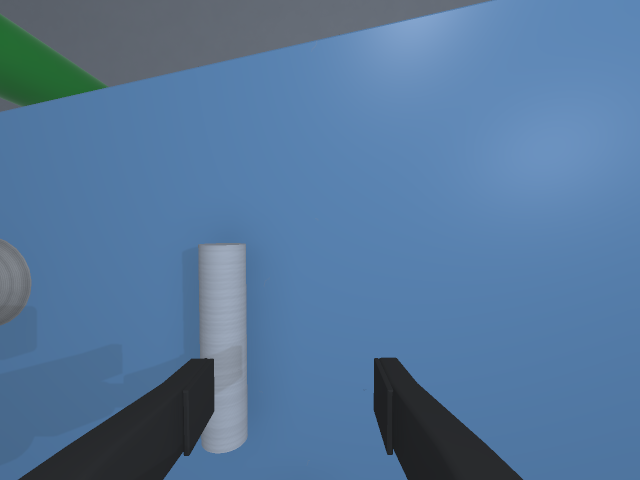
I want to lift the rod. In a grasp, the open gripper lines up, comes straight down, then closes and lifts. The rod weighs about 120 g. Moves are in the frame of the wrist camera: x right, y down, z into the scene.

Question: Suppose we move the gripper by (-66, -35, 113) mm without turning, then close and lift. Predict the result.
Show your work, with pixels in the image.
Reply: Open fingertips: (177, 272) and (263, 272)
Their height above the table: 15 mm
Way in: clear.
The fingers overlap it by 20 mm from their tips.
Width at the pads: 34 mm
Once gripped, the pads press on it head-on.
Weight: about 120 g
Center of mass: (223, 342), 54 mm horizontally from the middle of where it's gripped
The pads can hold that.
Answer: It's held firmly, and lifts cleanly.

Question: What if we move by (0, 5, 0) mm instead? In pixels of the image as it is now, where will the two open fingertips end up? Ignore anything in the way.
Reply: (214, 397) and (373, 396)

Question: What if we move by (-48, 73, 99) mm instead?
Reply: (193, 424) and (284, 423)

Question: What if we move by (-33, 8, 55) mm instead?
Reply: (188, 355) and (300, 355)

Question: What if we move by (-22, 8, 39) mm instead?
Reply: (197, 366) and (320, 366)

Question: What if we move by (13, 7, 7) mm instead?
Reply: (250, 393) and (401, 392)

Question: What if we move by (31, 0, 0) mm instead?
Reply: (289, 384) and (448, 384)

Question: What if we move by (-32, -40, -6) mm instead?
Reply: (128, 291) and (294, 290)
